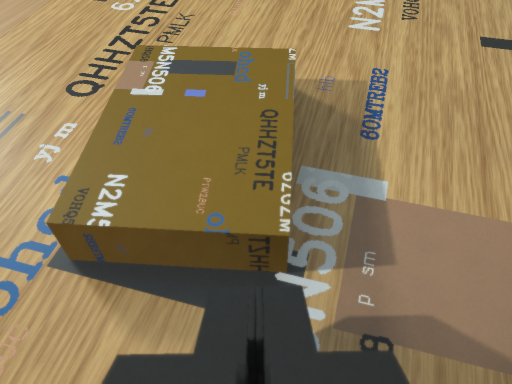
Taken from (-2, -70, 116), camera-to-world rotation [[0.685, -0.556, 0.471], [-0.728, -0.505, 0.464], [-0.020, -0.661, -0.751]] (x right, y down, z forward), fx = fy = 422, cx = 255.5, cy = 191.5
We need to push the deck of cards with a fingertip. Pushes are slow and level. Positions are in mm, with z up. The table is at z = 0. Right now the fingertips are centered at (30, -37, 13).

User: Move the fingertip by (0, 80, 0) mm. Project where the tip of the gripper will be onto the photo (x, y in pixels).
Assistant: (86, 171)

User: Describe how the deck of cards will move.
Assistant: It slides, and turns clockwise by about 25° (seen from above).

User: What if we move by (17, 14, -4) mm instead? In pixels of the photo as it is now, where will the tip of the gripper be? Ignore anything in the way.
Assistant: (262, 258)
